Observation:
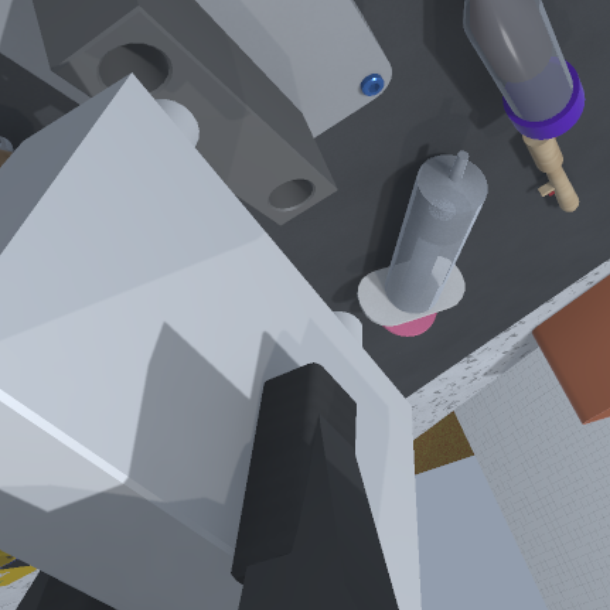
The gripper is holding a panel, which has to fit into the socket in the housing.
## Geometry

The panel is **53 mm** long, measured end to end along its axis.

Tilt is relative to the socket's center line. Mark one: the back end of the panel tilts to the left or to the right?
left

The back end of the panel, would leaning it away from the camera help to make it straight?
Yes
